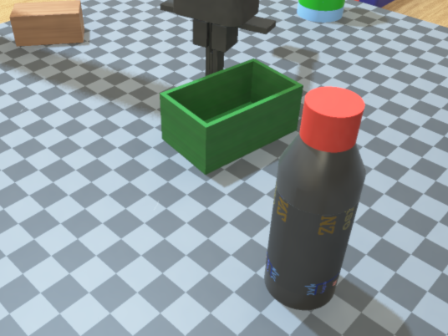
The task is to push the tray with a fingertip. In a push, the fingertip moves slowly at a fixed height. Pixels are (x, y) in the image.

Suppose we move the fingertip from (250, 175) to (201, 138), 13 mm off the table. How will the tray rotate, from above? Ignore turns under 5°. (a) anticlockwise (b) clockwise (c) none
b
